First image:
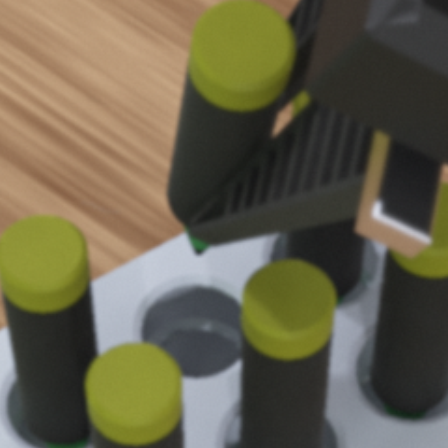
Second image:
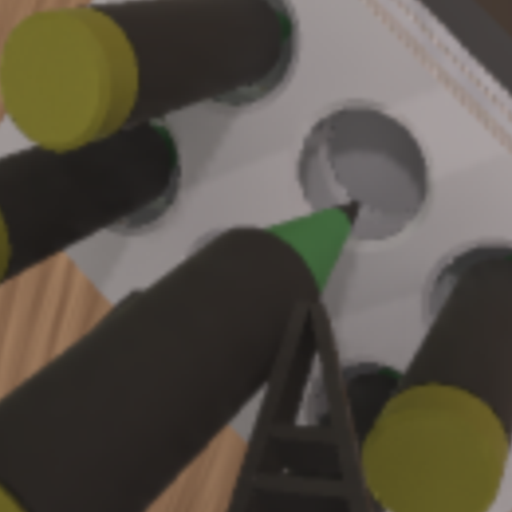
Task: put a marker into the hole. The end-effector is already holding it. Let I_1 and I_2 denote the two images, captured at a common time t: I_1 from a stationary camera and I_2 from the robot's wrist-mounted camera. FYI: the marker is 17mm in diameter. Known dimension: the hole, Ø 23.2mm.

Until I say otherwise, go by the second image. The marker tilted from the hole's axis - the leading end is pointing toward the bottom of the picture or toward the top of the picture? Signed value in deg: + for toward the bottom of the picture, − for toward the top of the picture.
-7

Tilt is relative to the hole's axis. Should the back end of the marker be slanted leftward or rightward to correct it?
It should be slanted rightward.

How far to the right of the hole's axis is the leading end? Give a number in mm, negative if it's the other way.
5.4

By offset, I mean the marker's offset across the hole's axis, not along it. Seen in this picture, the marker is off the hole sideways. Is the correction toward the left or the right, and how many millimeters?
Toward the left, 5.4 mm
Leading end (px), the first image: (198, 252)
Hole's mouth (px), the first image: (195, 327)
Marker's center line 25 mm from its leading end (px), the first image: (209, 201)
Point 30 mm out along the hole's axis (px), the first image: (194, 249)
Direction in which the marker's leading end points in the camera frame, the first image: [-0.09, 0.34, 0.94]
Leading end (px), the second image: (355, 206)
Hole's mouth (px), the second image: (359, 176)
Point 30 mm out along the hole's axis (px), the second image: (301, 223)
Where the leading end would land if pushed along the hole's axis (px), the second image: (390, 175)
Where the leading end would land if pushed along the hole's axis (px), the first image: (199, 306)
